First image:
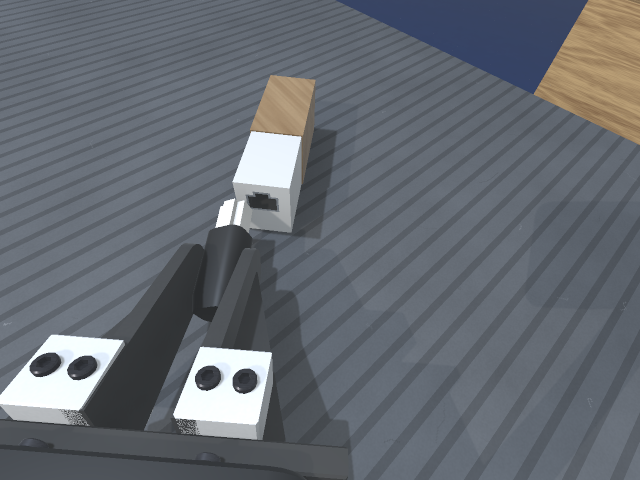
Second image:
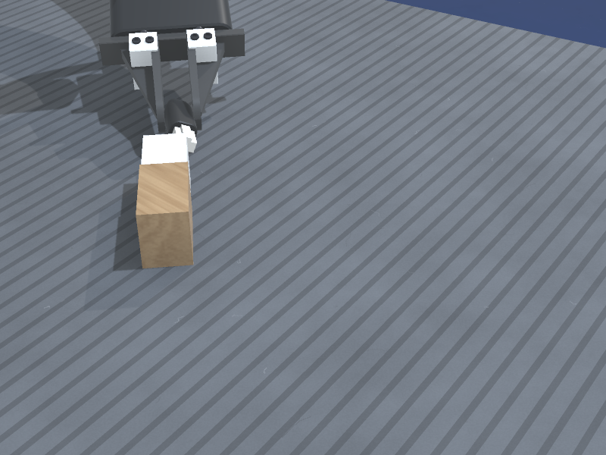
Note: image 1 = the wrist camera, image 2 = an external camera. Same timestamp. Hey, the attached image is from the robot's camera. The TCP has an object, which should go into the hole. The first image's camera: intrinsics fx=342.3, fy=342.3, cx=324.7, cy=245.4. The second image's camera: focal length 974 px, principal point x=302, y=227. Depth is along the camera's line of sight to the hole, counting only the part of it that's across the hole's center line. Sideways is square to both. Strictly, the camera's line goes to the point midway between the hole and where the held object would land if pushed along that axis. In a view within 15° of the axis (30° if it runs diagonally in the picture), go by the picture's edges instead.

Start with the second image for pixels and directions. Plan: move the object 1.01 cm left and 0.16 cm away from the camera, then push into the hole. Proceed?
Not yet. Swing the object's rear end 6° right, pivoting on its leading end. Roll it 22° clockwise, as seen from its rear end. Then make that move, and guide it straight in.
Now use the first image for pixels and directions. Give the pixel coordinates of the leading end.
x=236, y=207
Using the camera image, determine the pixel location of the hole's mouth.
x=262, y=203
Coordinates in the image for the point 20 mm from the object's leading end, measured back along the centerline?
x=228, y=246
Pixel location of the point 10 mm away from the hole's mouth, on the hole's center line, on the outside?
x=257, y=220
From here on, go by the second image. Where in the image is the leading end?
x=185, y=145
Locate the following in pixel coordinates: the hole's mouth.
x=167, y=151
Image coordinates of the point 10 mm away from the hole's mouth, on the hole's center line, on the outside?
x=167, y=143
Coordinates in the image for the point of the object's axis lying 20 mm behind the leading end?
x=181, y=129
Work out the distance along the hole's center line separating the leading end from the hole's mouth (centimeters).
0.47
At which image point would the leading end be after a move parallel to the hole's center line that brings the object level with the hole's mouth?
x=185, y=149
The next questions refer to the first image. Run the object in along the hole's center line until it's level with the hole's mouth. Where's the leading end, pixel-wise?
x=239, y=199
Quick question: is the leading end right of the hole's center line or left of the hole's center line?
left
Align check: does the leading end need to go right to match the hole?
yes
